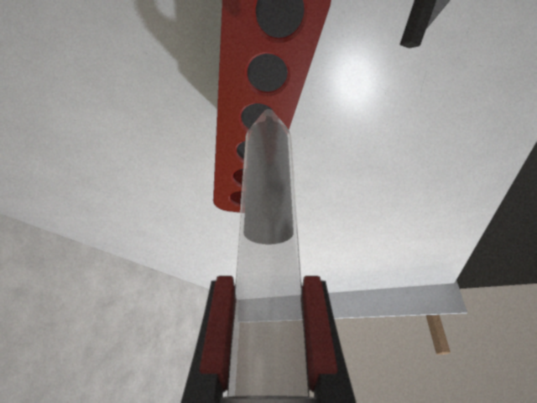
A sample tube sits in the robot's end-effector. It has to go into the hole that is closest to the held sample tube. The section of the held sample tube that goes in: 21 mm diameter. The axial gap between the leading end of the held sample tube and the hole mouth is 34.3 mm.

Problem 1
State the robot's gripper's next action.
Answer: It's lined up and straight, so guide it straight in.
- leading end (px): x=268, y=113
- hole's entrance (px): x=267, y=75
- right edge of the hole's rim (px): x=287, y=75
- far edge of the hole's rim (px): x=267, y=94
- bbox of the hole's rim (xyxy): [246, 54, 287, 94]
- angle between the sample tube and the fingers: 16.7°
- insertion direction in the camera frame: [0.00, -0.82, 0.57]
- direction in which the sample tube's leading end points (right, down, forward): [0.00, -0.82, 0.57]
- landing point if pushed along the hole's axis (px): x=268, y=76
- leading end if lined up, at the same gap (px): x=267, y=113
